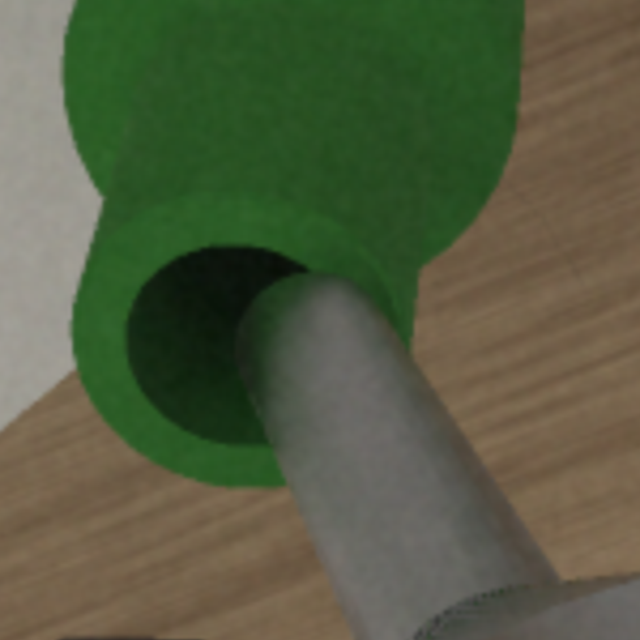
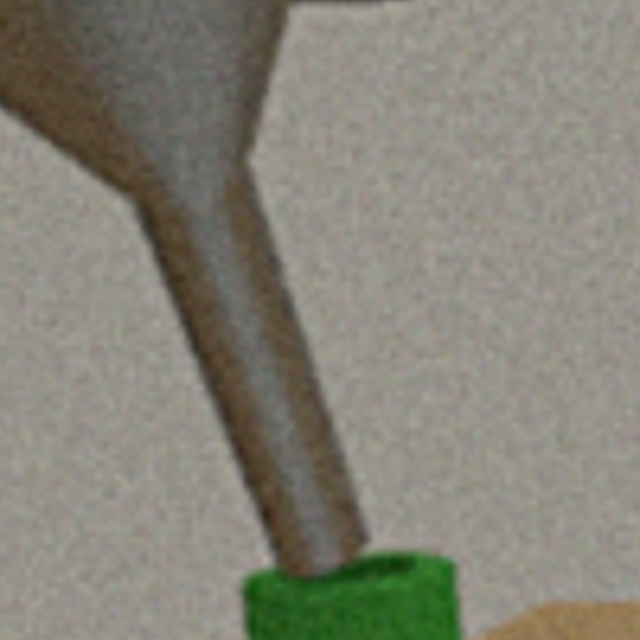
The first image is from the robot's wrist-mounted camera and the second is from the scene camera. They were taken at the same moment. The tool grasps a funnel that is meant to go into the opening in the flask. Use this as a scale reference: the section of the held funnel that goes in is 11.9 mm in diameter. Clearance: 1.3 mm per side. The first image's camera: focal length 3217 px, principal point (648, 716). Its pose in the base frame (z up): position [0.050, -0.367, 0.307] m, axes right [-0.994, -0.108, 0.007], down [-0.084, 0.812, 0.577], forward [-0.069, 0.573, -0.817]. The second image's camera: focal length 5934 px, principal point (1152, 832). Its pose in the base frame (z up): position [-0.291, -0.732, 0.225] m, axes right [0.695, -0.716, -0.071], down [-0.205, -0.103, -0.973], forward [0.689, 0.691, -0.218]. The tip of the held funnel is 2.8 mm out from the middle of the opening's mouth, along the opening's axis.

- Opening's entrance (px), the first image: (240, 347)
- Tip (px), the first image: (310, 341)
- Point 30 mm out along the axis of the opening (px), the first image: (188, 609)
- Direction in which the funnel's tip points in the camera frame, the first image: [-0.32, -0.54, 0.78]
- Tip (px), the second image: (324, 552)
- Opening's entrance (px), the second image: (347, 570)
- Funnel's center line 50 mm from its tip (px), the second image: (155, 87)
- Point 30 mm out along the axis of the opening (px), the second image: (316, 268)
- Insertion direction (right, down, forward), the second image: [0.07, 0.97, 0.22]
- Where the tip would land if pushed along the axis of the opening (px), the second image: (327, 580)
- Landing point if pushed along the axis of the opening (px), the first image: (313, 319)
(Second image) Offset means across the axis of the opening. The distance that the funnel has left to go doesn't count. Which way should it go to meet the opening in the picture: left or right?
Right
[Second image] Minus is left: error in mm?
-2.1 mm
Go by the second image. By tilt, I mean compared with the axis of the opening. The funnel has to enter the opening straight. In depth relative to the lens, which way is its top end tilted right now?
Toward the lens
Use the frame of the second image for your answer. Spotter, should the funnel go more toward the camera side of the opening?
No
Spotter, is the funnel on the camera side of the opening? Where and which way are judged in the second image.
Yes
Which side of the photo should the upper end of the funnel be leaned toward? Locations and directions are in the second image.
The right.
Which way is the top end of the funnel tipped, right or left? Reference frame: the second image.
It's tipped left.
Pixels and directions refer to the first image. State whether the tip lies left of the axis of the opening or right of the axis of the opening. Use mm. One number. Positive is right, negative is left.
4.2
